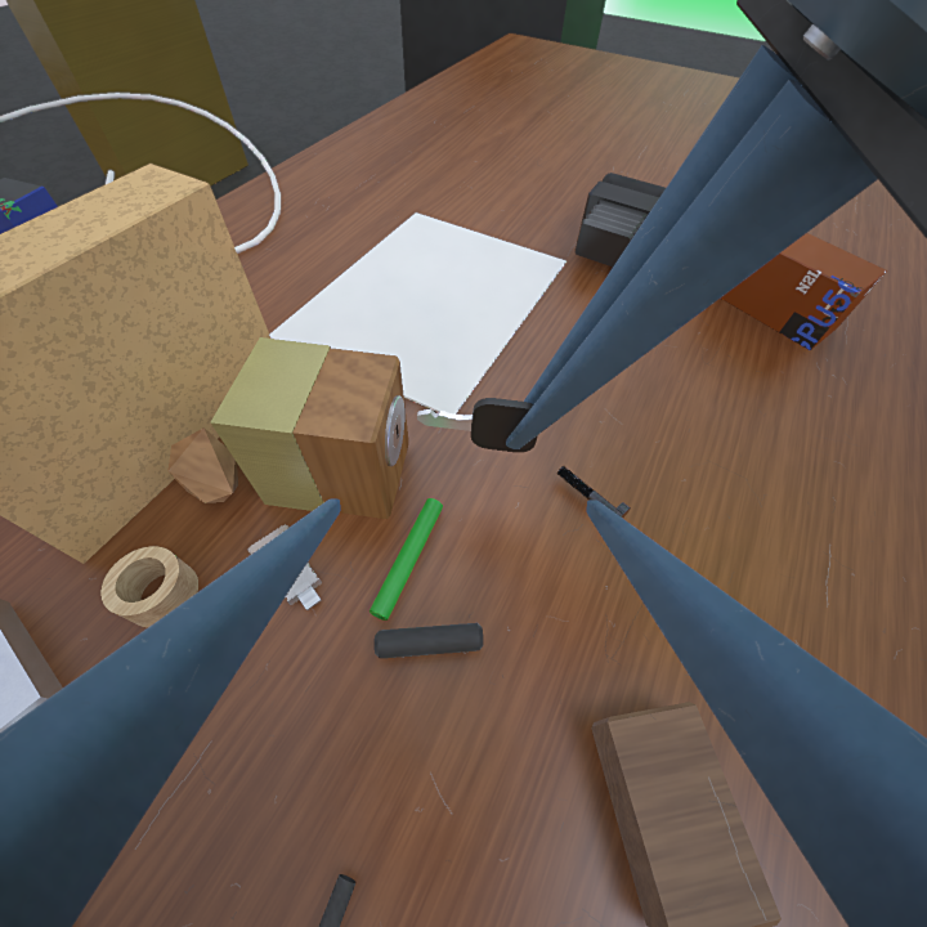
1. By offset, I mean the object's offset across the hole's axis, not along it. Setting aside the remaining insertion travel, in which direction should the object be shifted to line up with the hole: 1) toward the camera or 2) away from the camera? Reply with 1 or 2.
2
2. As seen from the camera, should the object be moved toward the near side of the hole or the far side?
far
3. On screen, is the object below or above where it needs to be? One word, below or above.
above
